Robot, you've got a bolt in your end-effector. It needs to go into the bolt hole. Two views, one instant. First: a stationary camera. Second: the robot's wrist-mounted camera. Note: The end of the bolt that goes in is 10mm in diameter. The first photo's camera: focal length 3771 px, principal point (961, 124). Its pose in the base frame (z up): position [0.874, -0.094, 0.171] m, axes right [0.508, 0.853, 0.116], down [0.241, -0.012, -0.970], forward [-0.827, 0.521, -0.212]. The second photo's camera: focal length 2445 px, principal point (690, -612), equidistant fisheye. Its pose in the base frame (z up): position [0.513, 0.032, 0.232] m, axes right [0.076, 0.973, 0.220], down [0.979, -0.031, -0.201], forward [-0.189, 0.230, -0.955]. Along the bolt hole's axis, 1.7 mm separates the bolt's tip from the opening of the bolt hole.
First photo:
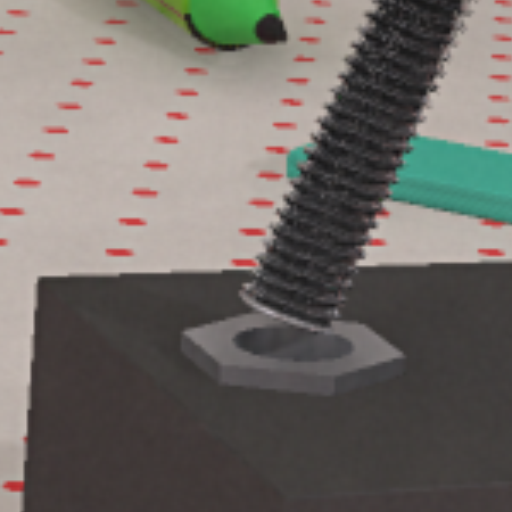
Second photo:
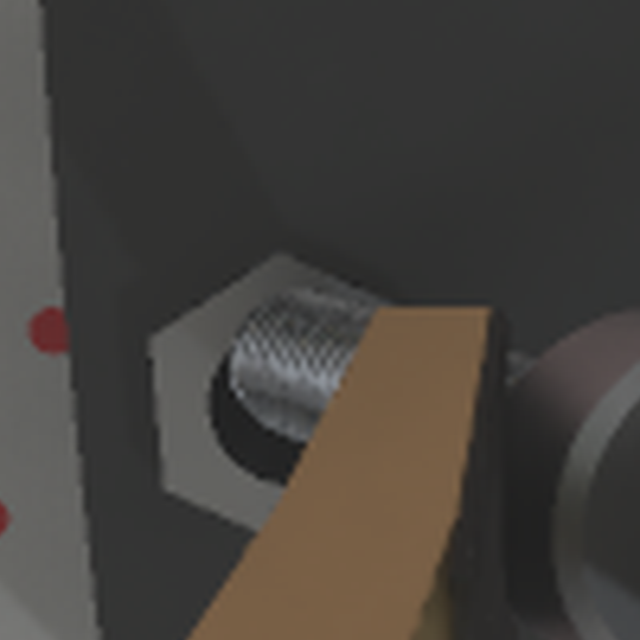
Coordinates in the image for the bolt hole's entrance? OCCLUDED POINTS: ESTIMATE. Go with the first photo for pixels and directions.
(293, 343)
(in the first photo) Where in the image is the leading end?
(284, 315)
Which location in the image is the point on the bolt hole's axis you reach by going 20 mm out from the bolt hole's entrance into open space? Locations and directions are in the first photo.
(310, 140)
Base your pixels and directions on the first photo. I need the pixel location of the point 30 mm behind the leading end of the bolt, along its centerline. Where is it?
(410, 30)
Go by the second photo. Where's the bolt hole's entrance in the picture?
(294, 405)
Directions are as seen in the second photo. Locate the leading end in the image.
(294, 359)
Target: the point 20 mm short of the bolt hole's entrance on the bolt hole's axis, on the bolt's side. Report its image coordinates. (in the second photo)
(315, 473)
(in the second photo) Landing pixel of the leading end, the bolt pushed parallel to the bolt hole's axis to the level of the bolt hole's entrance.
(293, 355)
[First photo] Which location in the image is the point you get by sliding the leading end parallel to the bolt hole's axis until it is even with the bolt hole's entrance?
(283, 332)
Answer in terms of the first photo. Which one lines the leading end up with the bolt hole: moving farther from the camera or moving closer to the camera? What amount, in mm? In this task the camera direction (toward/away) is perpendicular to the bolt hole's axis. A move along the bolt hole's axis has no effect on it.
closer, 3.3 mm
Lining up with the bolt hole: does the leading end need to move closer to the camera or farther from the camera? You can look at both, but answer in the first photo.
closer
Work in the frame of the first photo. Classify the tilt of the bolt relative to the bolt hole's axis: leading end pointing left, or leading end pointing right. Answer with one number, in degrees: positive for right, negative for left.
-19
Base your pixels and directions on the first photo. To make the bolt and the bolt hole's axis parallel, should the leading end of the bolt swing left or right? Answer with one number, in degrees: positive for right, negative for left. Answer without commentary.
19
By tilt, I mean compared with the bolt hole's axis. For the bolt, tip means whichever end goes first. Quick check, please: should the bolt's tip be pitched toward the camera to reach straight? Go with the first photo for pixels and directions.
No
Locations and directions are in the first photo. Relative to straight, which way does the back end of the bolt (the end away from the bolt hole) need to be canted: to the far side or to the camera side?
Camera side
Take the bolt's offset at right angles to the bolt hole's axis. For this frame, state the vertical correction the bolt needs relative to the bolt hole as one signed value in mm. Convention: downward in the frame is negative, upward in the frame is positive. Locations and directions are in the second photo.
-3.5 mm
